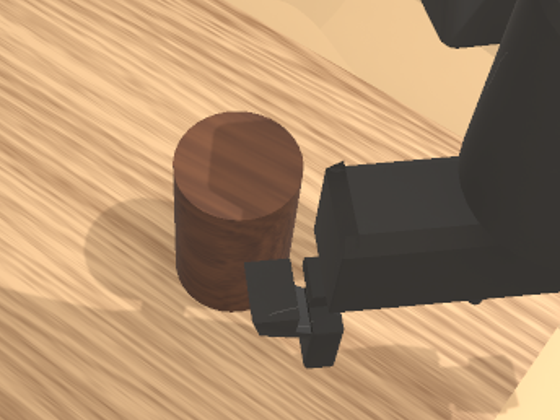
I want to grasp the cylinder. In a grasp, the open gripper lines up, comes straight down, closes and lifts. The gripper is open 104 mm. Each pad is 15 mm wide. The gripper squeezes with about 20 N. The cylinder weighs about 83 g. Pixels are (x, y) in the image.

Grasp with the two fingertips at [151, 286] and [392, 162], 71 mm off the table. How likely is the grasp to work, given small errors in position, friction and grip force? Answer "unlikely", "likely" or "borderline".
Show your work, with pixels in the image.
Way in: clear.
The fingers overlap it by 5 mm from their tips.
They meet a corner or a slope.
That's too steep for friction to hold.
Answer: unlikely
